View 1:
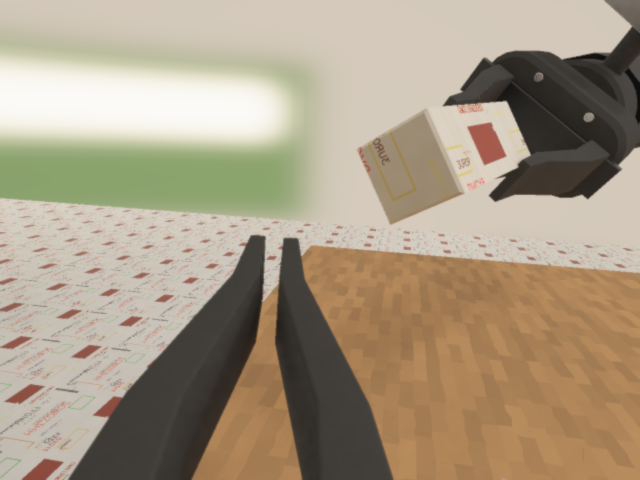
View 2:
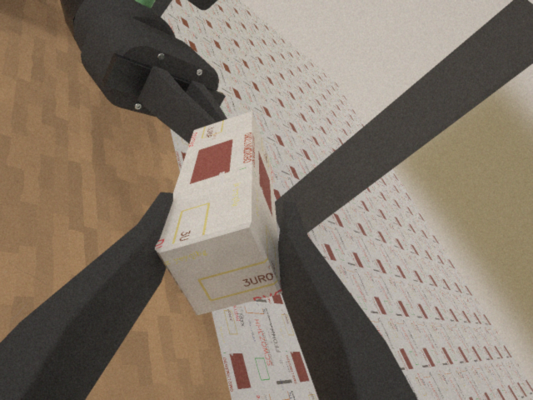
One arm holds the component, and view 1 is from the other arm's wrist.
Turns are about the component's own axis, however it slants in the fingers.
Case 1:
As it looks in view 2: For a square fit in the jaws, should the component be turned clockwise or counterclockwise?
clockwise
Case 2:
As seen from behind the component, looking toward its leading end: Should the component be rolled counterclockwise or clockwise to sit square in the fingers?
clockwise
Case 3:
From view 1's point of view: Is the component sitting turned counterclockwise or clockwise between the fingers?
clockwise
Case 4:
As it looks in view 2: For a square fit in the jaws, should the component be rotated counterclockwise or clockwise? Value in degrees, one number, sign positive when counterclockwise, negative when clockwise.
-24
